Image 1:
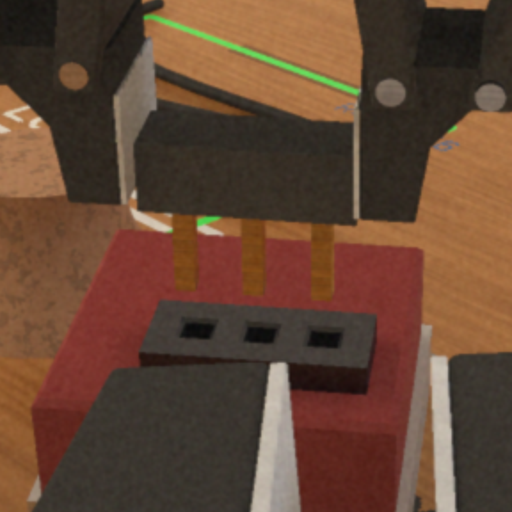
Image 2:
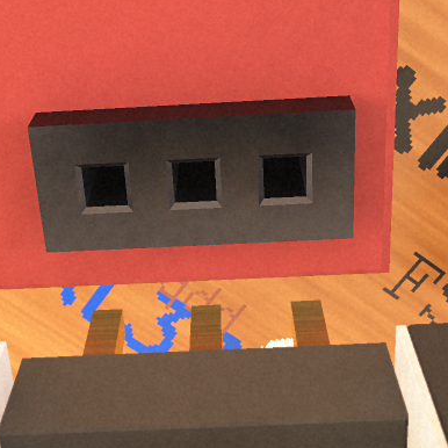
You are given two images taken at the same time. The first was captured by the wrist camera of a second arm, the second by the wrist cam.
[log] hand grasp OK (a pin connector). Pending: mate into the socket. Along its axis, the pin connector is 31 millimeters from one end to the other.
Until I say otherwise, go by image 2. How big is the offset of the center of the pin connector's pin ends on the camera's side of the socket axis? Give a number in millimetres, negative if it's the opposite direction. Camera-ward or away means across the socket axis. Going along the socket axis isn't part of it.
-10.9

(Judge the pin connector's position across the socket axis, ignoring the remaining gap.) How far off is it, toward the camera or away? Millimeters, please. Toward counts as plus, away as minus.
-10.9 mm

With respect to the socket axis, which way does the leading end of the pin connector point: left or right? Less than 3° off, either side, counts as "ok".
ok

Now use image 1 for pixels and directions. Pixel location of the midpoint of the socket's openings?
(260, 332)

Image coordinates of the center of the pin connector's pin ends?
(254, 290)

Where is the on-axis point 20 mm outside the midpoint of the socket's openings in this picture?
(257, 240)

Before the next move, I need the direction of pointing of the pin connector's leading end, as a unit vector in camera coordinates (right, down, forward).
[-0.01, 0.86, 0.51]

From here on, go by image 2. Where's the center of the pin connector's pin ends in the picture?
(207, 318)

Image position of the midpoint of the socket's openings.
(194, 184)

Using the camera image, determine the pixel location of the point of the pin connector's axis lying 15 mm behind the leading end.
(206, 387)

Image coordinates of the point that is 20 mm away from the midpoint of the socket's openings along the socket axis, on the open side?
(189, 250)

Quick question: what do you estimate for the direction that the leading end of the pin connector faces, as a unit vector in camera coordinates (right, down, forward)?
[0.02, -0.45, 0.89]

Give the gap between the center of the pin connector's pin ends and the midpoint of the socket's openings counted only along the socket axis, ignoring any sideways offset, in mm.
16.3

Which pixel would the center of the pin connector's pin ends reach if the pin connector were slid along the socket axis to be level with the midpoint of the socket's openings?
(208, 258)

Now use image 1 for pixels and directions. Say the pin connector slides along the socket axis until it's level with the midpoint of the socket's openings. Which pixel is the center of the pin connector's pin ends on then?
(257, 366)

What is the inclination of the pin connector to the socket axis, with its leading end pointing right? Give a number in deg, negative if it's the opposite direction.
0
